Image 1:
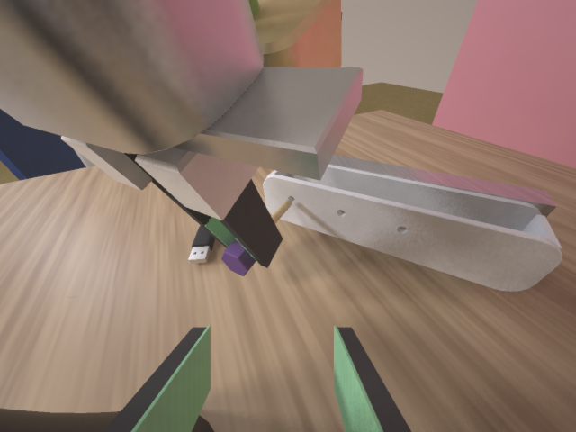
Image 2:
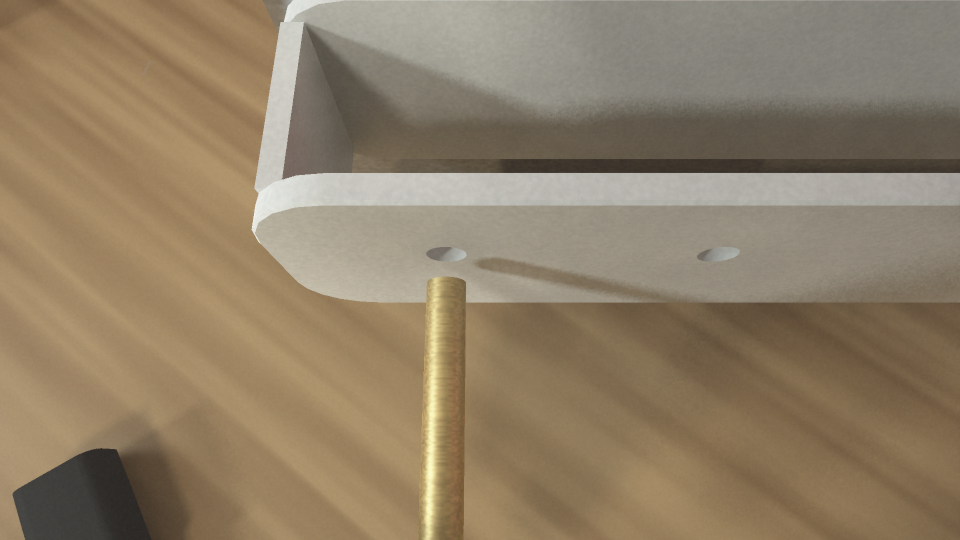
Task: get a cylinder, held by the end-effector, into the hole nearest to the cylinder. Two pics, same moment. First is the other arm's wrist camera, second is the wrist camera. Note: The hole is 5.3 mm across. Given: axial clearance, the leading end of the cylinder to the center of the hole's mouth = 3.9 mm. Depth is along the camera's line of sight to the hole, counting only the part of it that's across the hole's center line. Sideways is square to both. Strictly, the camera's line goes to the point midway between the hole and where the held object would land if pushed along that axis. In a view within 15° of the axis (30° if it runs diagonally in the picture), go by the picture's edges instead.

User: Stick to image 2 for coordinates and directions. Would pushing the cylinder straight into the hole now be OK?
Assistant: Yes. It's lined up and straight, so push it straight in.
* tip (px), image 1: (288, 202)
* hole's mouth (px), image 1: (291, 199)
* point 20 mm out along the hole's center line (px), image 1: (276, 216)
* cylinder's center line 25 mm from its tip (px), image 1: (269, 224)
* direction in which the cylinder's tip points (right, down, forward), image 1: [0.48, -0.58, 0.66]
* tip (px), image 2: (446, 283)
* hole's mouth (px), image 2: (446, 254)
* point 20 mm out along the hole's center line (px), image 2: (442, 413)
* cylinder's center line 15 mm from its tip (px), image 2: (443, 403)
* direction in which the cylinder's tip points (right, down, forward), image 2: [0.00, -0.94, 0.35]
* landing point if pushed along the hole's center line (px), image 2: (447, 254)
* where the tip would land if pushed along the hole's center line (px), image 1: (291, 199)
